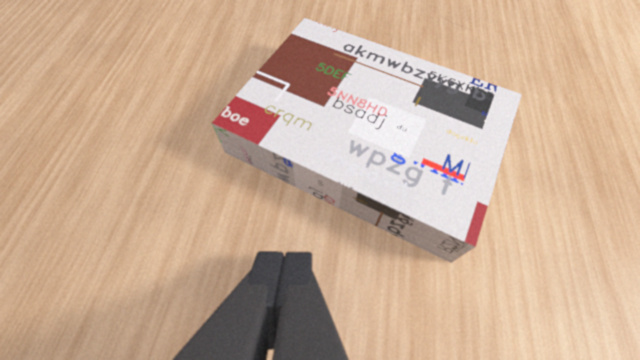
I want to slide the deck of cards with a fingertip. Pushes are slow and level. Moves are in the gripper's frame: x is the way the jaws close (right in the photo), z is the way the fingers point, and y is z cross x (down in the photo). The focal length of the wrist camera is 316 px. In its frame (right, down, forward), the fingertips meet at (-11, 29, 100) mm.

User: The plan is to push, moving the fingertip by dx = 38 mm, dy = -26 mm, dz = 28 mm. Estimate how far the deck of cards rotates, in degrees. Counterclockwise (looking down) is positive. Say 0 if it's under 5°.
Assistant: 24
